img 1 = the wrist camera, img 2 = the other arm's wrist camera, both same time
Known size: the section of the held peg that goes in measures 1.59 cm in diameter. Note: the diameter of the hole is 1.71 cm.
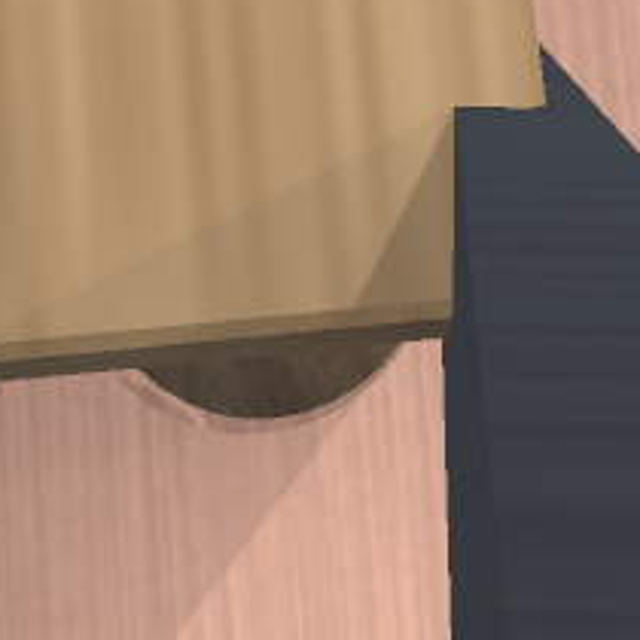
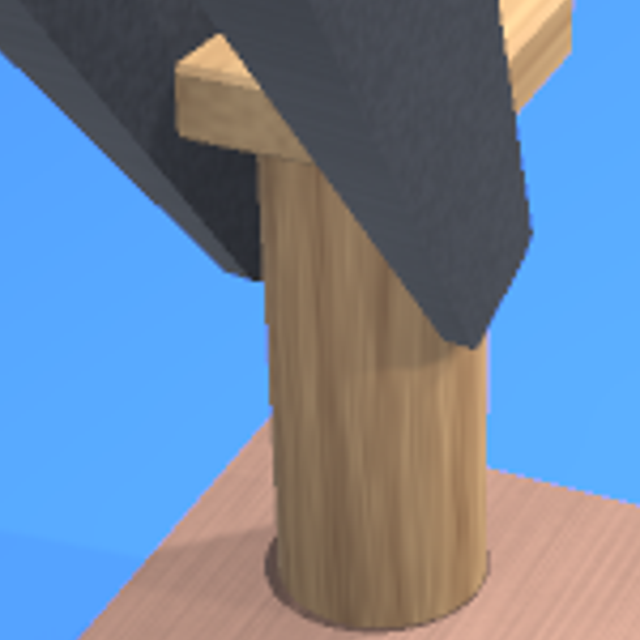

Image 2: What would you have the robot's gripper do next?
It's lined up and straight, so push it straight in.
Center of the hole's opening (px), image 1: (249, 249)
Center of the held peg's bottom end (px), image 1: (260, 248)
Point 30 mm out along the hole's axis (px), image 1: (218, 113)
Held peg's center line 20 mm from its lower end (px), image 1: (242, 164)
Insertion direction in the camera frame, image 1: [0.00, 0.33, 0.94]
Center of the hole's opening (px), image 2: (376, 562)
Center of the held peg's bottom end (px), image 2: (382, 562)
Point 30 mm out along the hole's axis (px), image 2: (368, 221)
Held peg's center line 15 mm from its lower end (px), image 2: (378, 399)
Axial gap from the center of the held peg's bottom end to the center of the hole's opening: 0 mm
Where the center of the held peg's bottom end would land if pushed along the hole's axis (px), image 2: (382, 564)
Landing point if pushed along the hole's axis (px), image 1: (260, 248)

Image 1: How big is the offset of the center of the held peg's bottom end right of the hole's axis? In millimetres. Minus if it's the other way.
1
